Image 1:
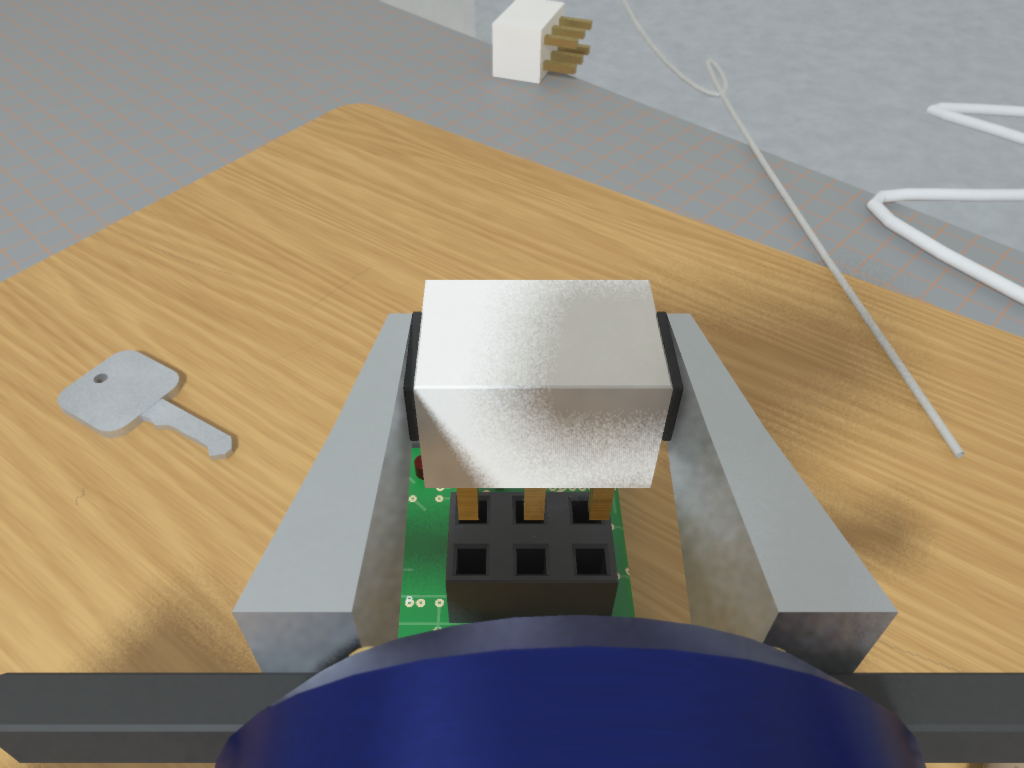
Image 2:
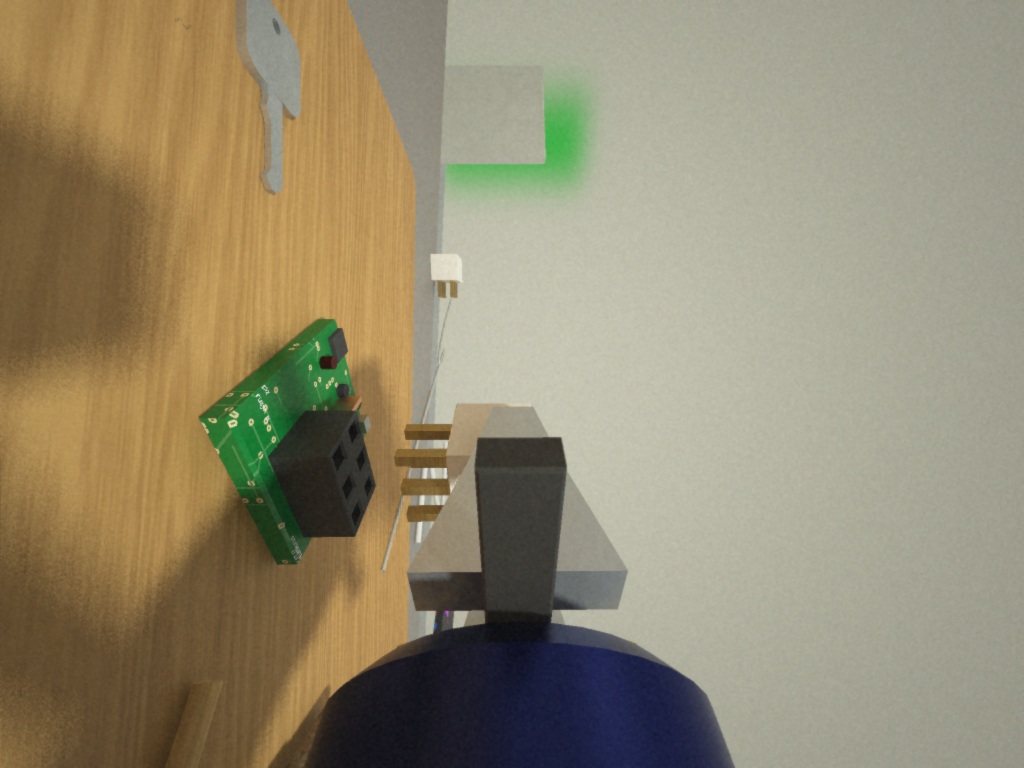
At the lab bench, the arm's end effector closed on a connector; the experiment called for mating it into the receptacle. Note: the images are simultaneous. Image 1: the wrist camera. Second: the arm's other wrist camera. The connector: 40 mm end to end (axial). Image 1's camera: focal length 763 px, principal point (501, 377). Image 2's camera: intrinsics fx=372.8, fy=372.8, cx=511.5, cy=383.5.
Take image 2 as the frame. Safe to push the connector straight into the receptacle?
Yes. It's lined up and straight, so slide it straight in.
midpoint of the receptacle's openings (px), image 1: (530, 533)
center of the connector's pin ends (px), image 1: (532, 485)
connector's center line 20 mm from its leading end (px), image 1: (536, 415)
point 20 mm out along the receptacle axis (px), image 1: (533, 473)
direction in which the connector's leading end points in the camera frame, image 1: [0.00, 0.71, 0.71]
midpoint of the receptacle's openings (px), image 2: (356, 473)
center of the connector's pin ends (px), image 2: (407, 473)
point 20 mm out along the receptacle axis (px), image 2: (418, 473)
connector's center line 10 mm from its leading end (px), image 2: (438, 472)
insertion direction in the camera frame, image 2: [-1.00, 0.00, -0.01]
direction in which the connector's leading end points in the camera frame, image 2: [-1.00, 0.00, -0.01]
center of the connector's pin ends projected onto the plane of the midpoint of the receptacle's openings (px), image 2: (356, 473)
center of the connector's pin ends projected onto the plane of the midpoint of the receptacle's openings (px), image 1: (530, 533)
